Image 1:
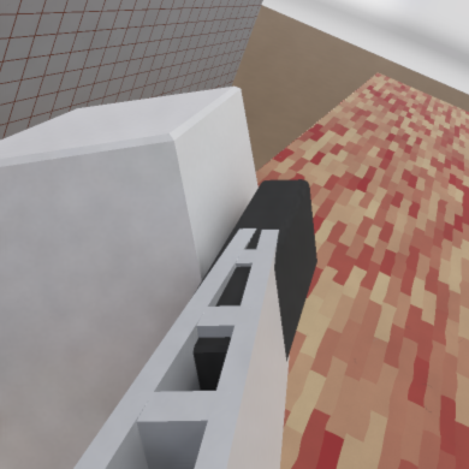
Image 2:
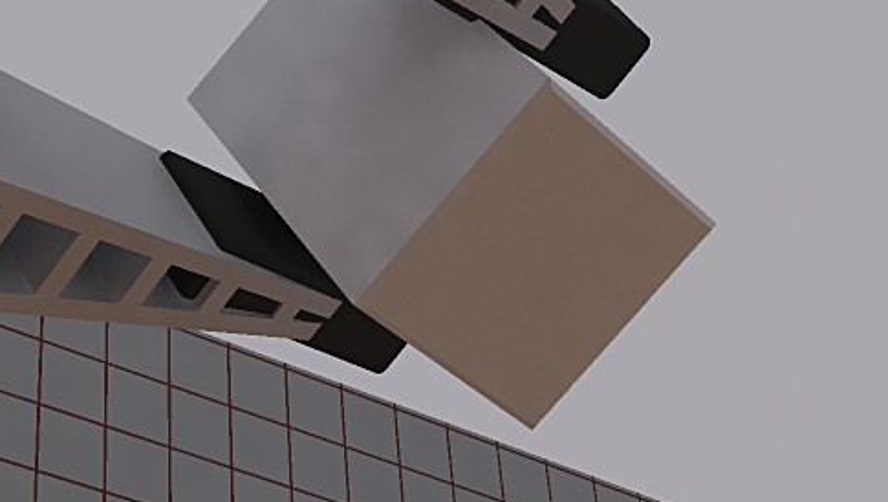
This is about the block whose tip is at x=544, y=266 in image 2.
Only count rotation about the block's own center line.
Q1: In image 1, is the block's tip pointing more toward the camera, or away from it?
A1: Away
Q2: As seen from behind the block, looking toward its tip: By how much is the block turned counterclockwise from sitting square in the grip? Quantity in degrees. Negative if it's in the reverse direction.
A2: +6.9
